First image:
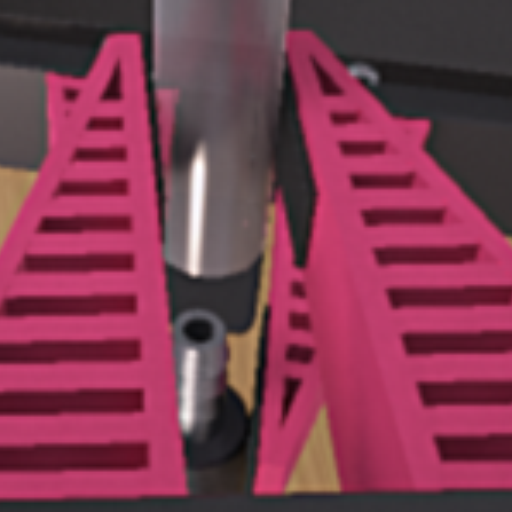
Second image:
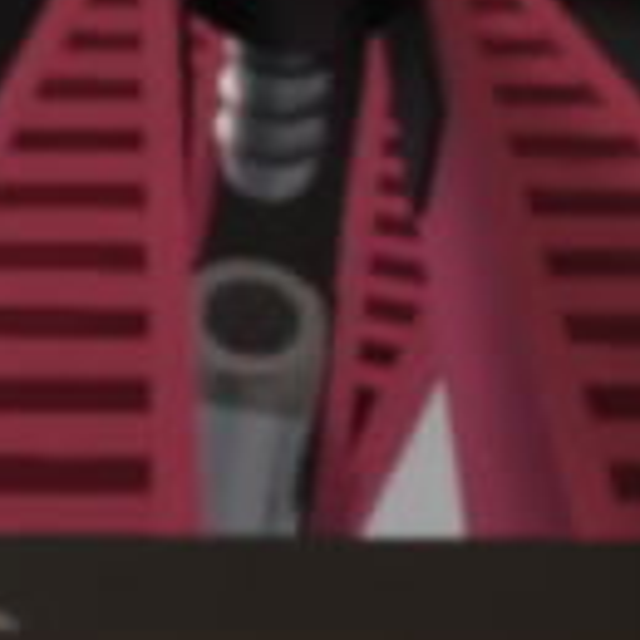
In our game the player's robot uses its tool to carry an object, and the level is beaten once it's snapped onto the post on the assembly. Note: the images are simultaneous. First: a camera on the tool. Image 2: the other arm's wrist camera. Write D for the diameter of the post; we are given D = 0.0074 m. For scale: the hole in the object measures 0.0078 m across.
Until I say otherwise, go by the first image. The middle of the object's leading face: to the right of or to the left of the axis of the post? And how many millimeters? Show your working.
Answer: Leading end at [208, 234], post at [199, 330]
Gap along the axis ≈ 17.8 mm
Pushed straight on, it lands at [201, 350]
Its miss has a component of 3.6 px right
Scale that way ≈ 9.18 px/mm
Offset = 3.6 / 9.18 = 0.4 mm
Answer: 0.4 mm right
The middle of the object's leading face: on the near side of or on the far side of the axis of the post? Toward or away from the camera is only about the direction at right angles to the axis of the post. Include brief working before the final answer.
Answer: Leading end at [208, 234], post at [199, 330]
Gap along the axis ≈ 17.8 mm
Pushed straight on, it lands at [201, 350]
Its miss has a component of 19.3 px to the near side
Scale that way ≈ 7.34 px/mm
Offset = 19.3 / 7.34 = 2.6 mm
Answer: near side
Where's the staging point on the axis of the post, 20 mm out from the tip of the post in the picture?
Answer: [206, 199]
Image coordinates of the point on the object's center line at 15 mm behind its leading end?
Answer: [214, 120]
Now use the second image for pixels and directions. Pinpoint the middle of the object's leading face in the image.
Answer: [251, 316]
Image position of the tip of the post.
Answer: [266, 169]
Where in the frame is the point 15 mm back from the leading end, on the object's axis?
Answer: [235, 444]
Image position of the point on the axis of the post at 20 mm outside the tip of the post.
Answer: [244, 363]
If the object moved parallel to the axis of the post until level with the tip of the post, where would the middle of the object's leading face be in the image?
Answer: [271, 142]
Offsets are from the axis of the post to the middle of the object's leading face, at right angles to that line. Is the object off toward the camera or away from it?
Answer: away
